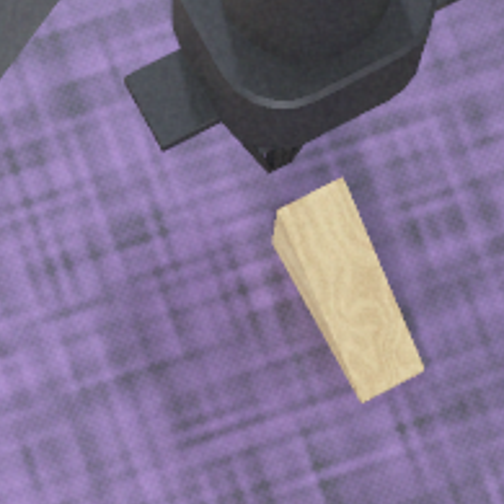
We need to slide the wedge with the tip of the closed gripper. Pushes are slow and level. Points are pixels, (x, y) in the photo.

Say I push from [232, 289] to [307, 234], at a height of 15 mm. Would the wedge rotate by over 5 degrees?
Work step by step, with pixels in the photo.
In the photo, it goes mostly right.
The center of mass is at [337, 273].
The push's line passes above the center of mass.
Pushing right, above the center of mass, turns it clockwise.
Answer: Yes.
